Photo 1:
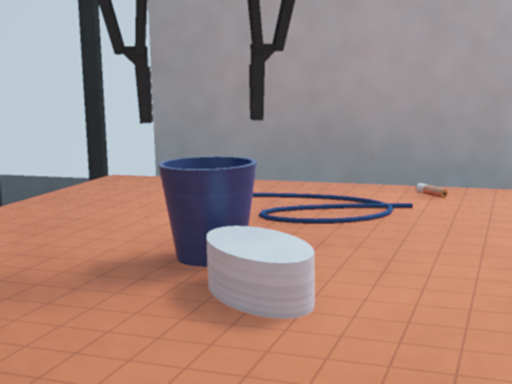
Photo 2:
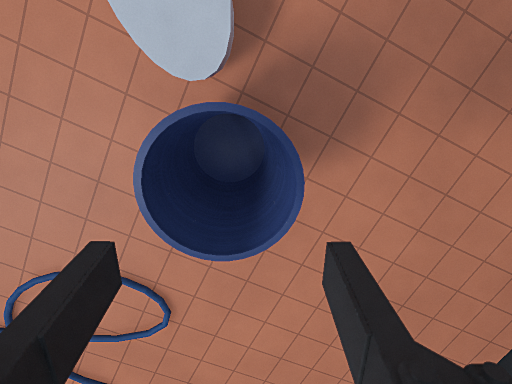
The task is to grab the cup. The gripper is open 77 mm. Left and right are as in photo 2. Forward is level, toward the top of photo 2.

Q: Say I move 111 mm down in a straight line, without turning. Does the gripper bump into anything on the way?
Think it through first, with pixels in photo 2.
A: Path of the gripper's tip: [222, 263] to [234, 170]
Height above the table: 106 mm to -5 mm
After 31 mm, a finger hits the cup at [142, 209].
Answer: Yes
